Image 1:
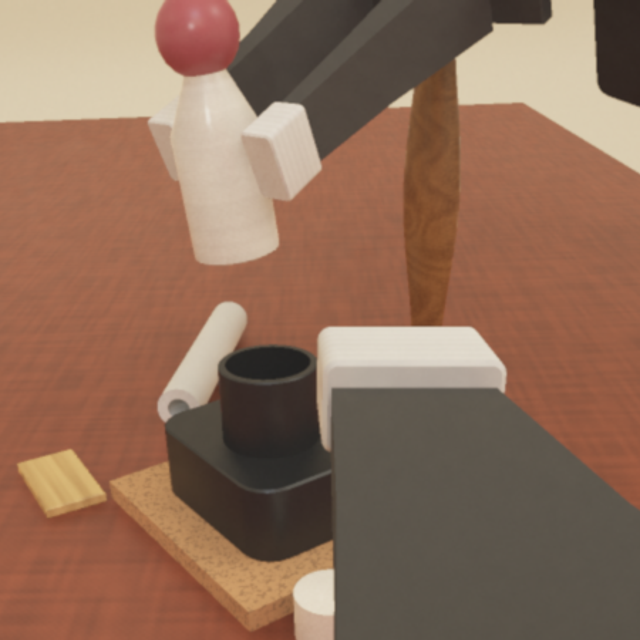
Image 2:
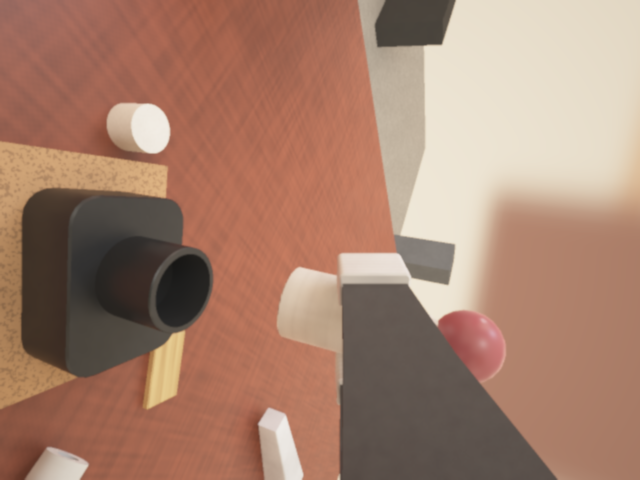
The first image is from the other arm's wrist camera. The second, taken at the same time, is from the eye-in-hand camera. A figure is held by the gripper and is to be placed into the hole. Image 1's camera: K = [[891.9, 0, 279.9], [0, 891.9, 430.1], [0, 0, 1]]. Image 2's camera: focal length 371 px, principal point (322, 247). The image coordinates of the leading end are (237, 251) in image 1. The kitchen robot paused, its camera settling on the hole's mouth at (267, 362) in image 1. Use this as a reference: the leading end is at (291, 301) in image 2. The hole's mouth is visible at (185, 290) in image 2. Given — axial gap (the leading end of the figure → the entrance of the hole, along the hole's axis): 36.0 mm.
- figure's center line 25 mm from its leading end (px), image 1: (220, 158)
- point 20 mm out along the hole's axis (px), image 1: (264, 298)
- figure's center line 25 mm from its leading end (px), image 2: (365, 320)
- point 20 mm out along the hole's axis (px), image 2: (233, 303)
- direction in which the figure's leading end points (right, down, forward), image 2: [-0.95, -0.20, 0.26]
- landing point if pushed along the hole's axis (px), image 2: (204, 279)
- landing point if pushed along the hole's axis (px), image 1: (245, 372)
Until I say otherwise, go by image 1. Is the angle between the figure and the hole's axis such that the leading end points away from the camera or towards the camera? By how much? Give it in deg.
1 deg away
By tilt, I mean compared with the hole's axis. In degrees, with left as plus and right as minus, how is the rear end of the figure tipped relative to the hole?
+7°
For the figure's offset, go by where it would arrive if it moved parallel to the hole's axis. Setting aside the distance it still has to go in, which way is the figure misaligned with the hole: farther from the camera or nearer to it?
Nearer
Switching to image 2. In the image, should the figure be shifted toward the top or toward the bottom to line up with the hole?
Toward the bottom
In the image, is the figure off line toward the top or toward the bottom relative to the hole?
Toward the top
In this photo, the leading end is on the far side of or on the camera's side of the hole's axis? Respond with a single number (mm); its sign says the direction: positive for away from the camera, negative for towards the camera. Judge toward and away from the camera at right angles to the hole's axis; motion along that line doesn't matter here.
8
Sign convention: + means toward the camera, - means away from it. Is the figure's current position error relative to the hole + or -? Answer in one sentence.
The error is -.
